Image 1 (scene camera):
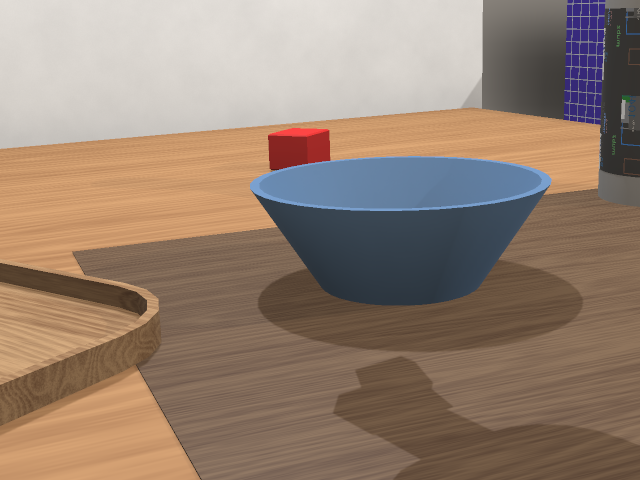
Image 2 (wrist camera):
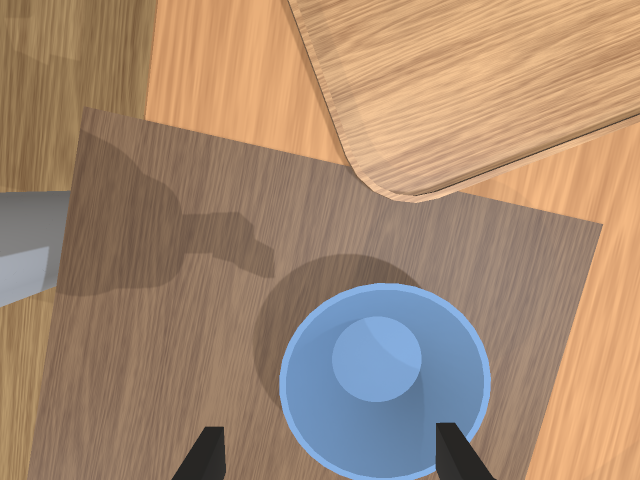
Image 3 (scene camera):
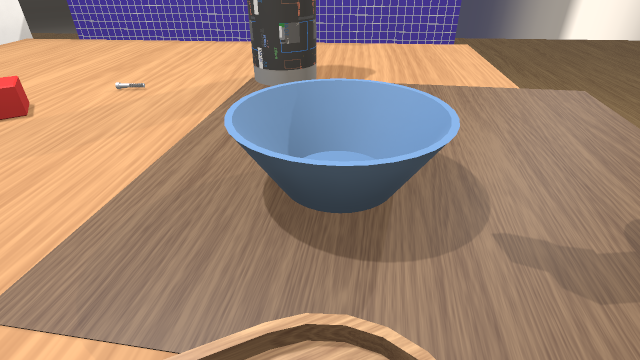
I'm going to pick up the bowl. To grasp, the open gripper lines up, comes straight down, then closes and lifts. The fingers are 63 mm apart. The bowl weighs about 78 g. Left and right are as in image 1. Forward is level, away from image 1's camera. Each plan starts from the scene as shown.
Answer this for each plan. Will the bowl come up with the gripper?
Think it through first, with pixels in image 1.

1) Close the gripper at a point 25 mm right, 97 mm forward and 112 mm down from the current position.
Open fingertips: (385, 177) and (483, 195)
Their height above the table: 26 mm
Way in: a finger hits the bowl at (507, 162).
Answer: No.

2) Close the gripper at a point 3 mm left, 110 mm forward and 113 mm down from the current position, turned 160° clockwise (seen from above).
Open fingertips: (309, 178) and (428, 189)
Their height above the table: 26 mm
Way in: a finger hits the bowl at (443, 157).
Answer: No.
